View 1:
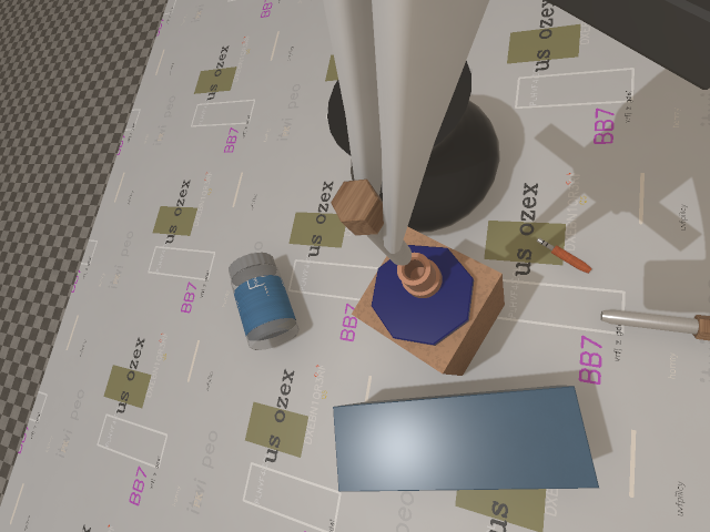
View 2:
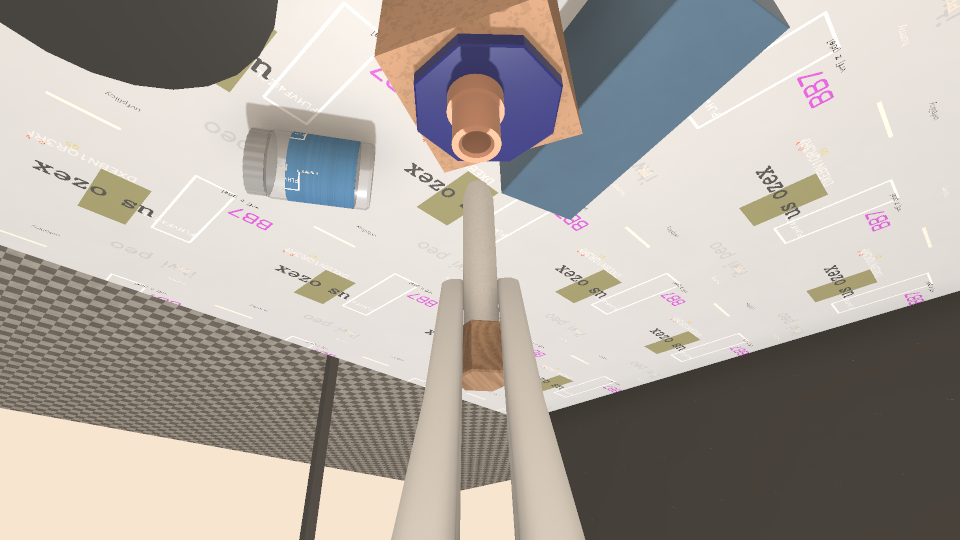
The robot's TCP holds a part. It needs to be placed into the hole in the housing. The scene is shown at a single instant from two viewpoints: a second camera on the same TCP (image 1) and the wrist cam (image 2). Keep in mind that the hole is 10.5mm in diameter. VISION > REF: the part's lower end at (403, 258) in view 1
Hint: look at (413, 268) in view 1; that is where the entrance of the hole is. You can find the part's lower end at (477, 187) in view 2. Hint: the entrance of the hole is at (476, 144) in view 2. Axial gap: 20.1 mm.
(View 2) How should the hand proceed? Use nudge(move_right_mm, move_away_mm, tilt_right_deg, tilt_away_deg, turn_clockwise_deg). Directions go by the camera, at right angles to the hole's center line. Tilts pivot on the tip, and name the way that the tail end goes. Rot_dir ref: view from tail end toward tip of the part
nudge(0.0, -0.2, 0, 0, 0)
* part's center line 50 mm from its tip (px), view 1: (370, 220)
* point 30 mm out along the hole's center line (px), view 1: (399, 252)
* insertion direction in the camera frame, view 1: [0.35, 0.26, 0.90]
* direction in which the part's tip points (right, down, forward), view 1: [0.35, 0.26, 0.90]
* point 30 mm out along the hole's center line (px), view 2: (478, 210)
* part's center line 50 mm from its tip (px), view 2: (481, 320)
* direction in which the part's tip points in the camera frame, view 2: [-0.02, -0.83, 0.55]
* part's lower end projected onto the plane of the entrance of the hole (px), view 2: (476, 145)
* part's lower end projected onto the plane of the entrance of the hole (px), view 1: (413, 268)
